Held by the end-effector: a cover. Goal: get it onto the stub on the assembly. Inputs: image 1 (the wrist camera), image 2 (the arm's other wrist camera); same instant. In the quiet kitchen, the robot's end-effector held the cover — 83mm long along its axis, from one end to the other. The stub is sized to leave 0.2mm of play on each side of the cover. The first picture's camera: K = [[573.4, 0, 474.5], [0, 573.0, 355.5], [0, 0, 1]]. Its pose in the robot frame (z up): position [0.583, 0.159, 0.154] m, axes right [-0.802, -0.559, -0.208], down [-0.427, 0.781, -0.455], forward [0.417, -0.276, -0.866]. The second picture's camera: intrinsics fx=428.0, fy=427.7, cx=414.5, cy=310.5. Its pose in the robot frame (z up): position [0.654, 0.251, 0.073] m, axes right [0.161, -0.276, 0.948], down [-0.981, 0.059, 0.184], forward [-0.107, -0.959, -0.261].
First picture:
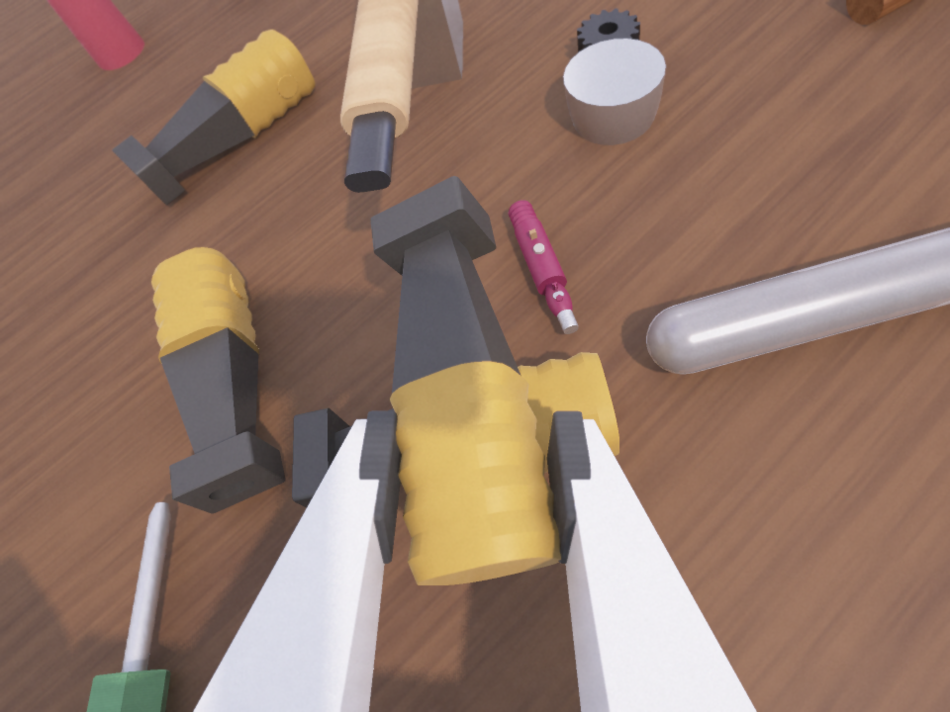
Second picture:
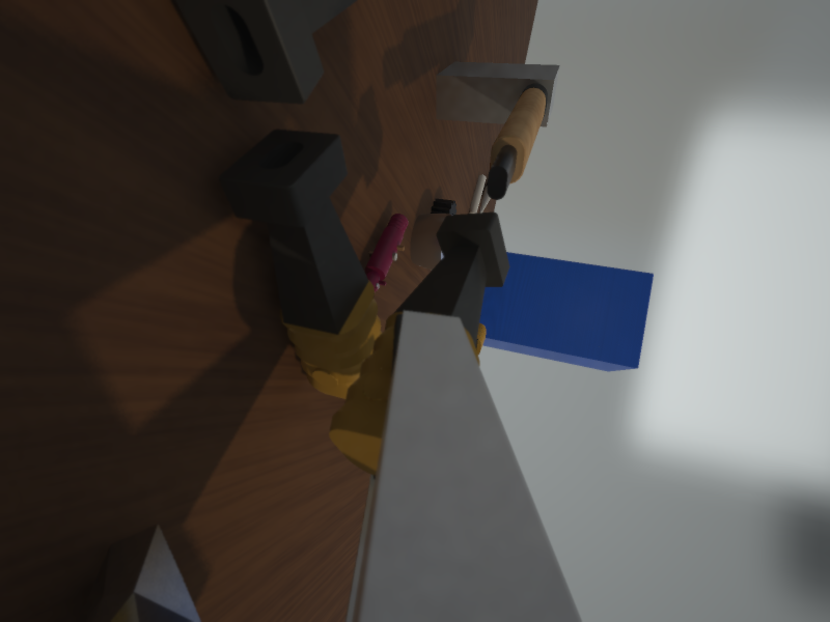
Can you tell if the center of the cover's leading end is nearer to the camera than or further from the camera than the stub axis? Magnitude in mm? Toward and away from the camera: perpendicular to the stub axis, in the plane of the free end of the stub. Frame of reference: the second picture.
17 mm further
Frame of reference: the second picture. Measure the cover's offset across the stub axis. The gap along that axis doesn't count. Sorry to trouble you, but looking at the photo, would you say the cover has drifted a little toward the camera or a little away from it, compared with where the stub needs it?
away
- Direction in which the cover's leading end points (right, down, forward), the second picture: [0.36, -0.71, 0.60]
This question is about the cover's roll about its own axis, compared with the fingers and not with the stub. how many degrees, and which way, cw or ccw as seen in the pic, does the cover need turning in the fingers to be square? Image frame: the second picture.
26.9° cw
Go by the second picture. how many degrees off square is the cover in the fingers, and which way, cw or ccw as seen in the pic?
26.9° ccw
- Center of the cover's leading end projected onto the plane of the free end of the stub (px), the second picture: (485, 225)
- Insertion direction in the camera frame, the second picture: [0.32, -0.61, 0.73]
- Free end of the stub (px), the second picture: (497, 183)
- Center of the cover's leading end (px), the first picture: (431, 217)
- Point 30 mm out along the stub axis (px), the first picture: (356, 278)
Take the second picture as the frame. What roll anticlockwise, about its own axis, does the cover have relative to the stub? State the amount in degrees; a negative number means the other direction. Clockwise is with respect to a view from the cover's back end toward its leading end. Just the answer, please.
+15.0
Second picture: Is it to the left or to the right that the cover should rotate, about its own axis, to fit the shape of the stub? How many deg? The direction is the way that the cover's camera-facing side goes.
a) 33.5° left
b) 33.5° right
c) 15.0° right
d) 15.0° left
c
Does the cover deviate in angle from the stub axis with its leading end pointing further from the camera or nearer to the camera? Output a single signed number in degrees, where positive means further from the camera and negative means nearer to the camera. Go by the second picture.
-9.6
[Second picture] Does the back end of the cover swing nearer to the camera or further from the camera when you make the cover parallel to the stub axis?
Nearer
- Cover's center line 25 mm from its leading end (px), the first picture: (445, 304)
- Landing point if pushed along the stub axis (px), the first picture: (432, 179)
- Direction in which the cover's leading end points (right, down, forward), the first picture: [-0.17, -0.88, 0.44]
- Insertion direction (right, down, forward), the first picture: [0.00, -0.89, 0.47]
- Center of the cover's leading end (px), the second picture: (478, 242)
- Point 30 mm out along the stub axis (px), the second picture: (478, 223)
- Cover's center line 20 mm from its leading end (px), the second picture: (461, 280)
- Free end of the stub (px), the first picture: (367, 181)
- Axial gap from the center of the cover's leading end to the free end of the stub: 13 mm
